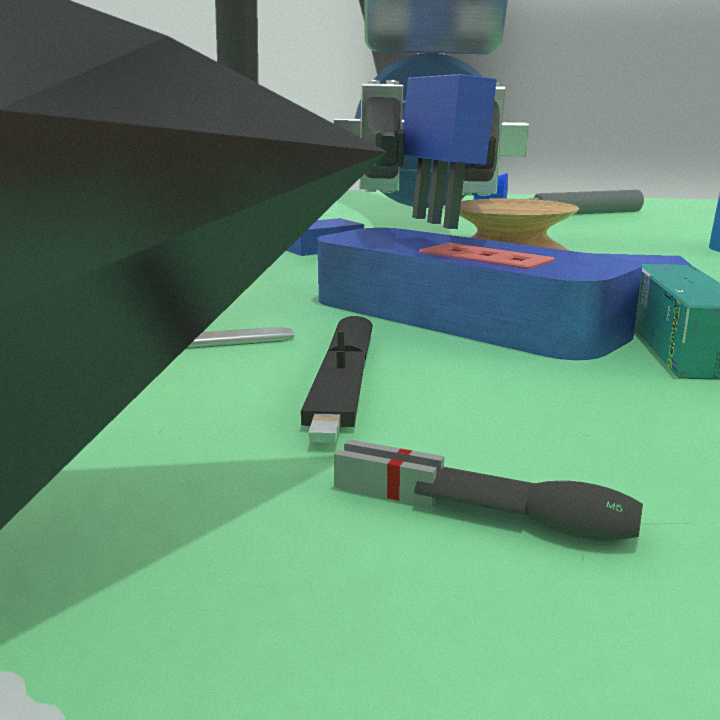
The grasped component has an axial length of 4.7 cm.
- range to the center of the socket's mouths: 25.3 cm
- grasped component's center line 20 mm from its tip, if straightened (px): (435, 163)

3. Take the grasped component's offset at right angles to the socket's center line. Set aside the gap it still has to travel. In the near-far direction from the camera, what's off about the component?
It's too far from the camera.

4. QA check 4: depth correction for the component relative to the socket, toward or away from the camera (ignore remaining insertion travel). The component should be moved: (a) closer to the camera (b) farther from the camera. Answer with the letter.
a
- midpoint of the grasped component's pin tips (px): (433, 223)

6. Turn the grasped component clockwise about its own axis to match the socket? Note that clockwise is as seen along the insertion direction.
no

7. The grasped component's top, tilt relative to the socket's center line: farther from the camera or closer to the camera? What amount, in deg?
2.3° farther
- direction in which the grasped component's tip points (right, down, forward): [-0.08, 0.95, 0.29]

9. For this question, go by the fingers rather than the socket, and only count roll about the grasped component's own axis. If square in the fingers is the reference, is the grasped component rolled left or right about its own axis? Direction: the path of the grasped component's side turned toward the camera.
right
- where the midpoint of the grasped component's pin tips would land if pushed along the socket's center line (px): (433, 245)

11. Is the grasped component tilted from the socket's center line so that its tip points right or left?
left

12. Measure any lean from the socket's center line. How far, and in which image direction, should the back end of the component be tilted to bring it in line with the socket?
4.6° to the left
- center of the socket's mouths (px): (485, 253)
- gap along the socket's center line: 7.9 mm

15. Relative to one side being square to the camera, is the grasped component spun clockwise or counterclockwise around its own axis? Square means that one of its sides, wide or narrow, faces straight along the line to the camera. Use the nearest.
counterclockwise
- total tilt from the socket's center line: 5.1°
